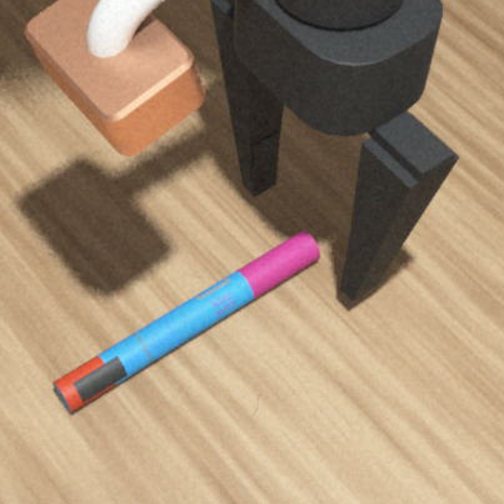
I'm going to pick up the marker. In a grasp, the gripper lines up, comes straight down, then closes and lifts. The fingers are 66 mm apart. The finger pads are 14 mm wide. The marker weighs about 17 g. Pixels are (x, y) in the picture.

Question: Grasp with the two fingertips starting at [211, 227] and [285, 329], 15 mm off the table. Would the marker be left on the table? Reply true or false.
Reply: true
